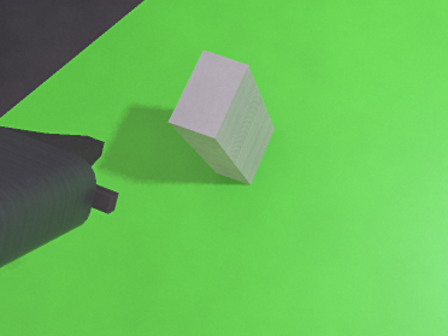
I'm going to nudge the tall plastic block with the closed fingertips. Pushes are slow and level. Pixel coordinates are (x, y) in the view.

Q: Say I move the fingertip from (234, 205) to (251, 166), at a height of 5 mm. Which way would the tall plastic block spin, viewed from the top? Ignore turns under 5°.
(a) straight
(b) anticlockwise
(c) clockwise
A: b
